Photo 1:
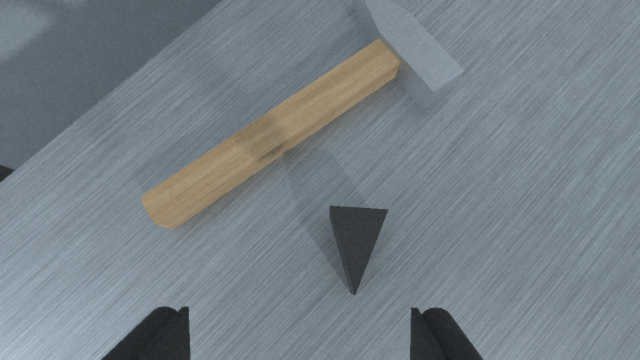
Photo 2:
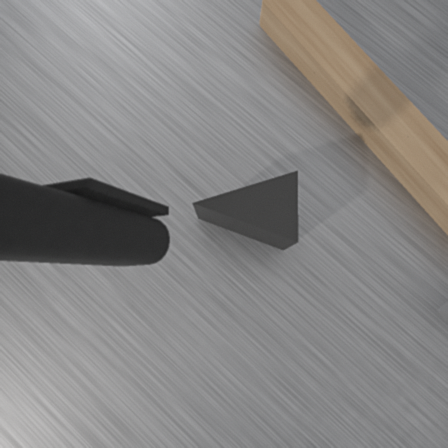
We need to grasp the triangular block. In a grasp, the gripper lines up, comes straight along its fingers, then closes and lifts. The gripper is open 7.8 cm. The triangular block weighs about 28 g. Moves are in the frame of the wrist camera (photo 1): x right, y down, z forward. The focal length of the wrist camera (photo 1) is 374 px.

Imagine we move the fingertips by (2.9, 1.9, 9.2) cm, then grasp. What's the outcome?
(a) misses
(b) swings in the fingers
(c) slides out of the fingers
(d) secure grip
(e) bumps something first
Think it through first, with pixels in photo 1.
Open fingertips: (290, 303) and (421, 303)
Their height above the table: 0.8 cm
Way in: clear.
The fingers overlap it by 1.2 cm from their tips.
Width at the pads: 0.1 cm
Once gripped, the pads press on it about 20° from head-on.
Weight: about 28 g
Center of mass: (355, 239)
The pads can hold that.
Answer: d
